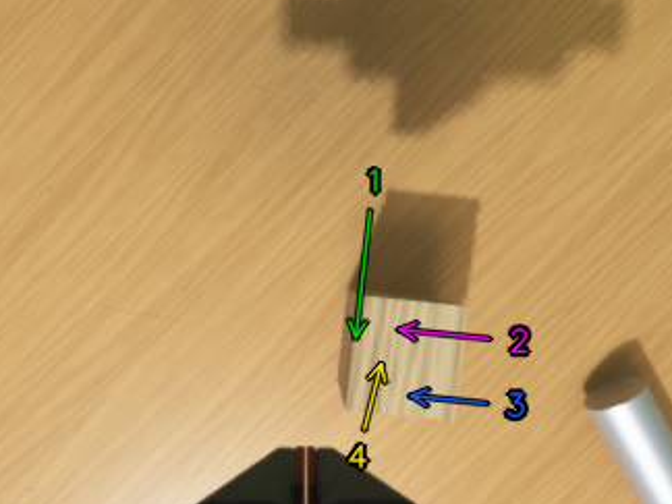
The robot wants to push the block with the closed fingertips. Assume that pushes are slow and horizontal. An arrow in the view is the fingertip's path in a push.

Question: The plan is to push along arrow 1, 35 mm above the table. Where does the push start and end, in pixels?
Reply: From [370, 210] to [355, 337]

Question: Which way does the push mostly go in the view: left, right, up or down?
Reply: down

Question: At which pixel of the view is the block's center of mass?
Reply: [395, 348]

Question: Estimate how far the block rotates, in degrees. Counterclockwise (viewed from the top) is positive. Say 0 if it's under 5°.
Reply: 41
